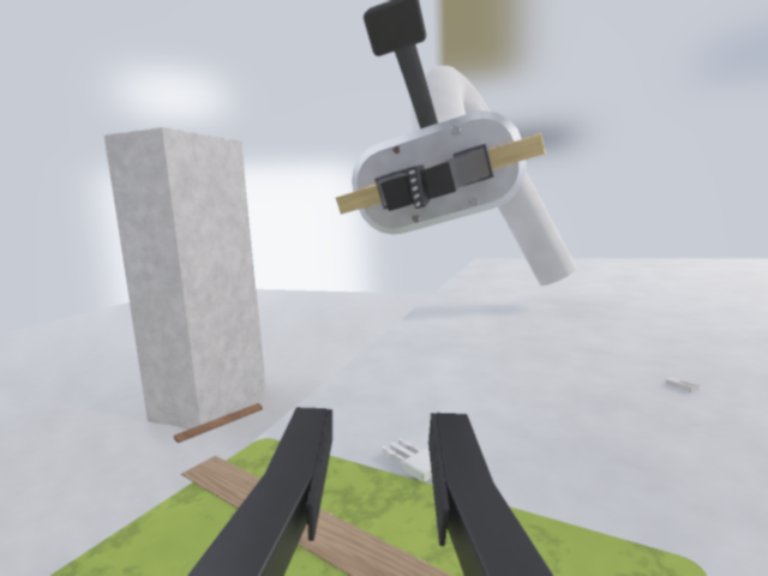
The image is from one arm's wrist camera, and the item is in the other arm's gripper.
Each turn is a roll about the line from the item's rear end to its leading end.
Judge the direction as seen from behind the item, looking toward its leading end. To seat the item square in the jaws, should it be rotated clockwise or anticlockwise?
Clockwise

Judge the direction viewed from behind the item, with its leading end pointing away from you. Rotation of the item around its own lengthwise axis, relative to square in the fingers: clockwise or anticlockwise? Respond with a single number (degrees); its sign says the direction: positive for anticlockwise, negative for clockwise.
4.7

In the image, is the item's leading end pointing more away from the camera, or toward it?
Toward

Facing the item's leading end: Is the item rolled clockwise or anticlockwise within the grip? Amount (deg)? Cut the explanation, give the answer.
Clockwise, 4.7°
